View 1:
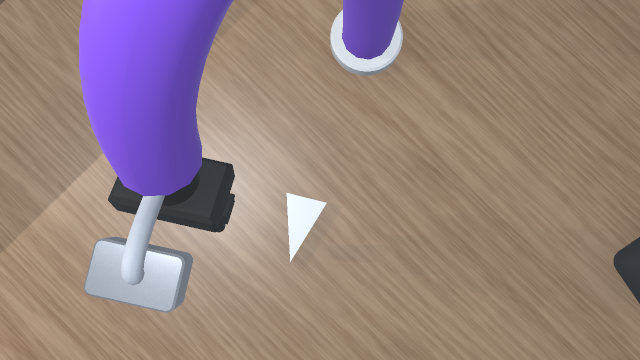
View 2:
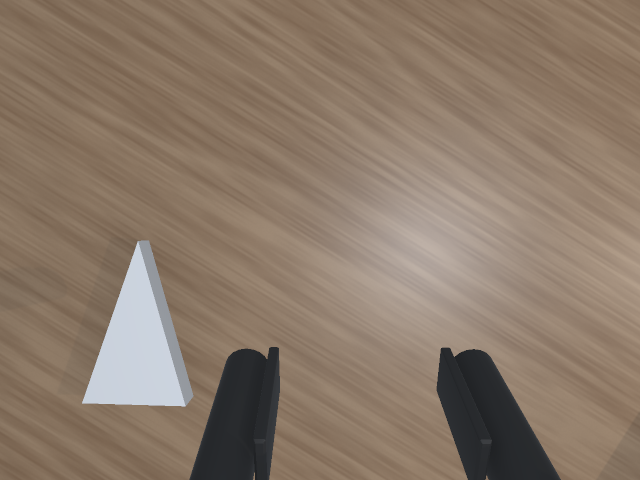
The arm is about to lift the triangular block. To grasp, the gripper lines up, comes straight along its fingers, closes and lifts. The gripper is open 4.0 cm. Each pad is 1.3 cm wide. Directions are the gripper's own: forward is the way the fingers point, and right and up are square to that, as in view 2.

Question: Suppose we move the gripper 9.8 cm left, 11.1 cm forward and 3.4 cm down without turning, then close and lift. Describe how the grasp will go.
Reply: It's held firmly, and lifts cleanly.

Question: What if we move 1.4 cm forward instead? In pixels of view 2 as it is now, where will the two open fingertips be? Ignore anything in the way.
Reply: [283, 337] and [426, 338]

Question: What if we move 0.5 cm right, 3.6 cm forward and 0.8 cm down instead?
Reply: [305, 321] and [427, 322]

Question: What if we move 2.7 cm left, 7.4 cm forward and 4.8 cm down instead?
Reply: [232, 357] and [325, 358]

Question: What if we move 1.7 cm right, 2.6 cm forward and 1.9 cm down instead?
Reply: [341, 368] and [467, 369]

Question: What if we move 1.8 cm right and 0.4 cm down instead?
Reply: [351, 381] and [507, 382]
